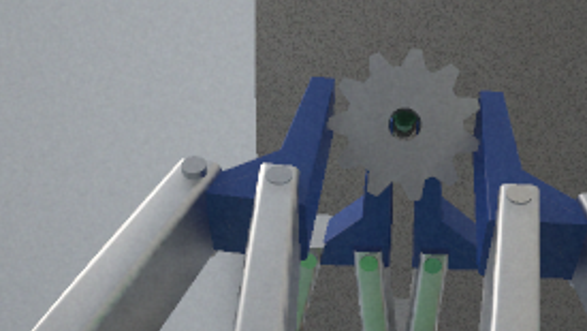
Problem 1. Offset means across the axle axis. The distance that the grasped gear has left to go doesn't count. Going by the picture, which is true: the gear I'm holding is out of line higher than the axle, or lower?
lower

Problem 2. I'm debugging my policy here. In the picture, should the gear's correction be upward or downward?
Upward
